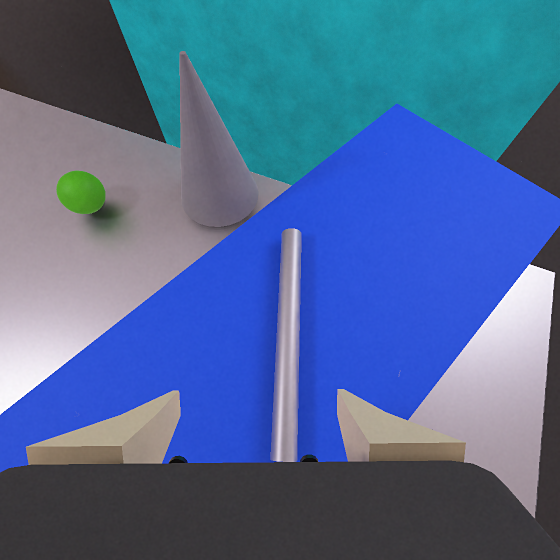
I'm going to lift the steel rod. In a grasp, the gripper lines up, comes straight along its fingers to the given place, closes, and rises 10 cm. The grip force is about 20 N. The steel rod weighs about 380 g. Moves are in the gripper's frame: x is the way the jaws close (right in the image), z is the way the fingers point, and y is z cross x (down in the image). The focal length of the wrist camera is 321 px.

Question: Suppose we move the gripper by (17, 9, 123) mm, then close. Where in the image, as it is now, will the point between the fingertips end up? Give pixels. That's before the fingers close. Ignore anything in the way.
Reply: (288, 329)

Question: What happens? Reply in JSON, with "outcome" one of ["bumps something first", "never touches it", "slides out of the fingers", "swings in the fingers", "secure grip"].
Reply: {"outcome": "secure grip"}

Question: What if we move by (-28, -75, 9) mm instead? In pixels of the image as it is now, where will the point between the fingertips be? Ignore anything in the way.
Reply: (189, 226)

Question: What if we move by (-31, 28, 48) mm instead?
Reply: (212, 402)
